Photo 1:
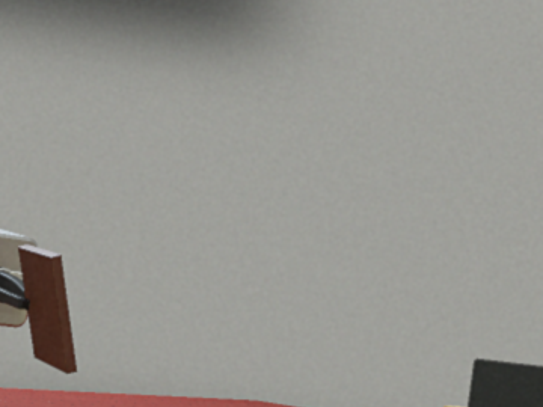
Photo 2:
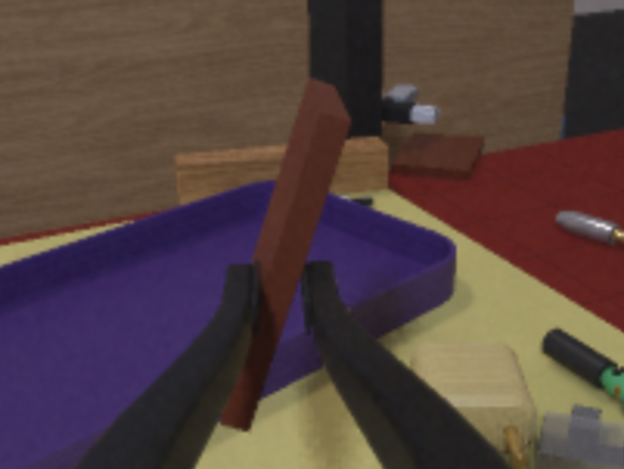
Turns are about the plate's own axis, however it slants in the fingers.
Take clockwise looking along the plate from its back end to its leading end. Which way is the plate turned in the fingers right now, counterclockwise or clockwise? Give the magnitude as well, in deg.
19 degrees clockwise

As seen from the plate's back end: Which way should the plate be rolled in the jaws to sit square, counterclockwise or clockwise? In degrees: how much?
19 degrees counterclockwise
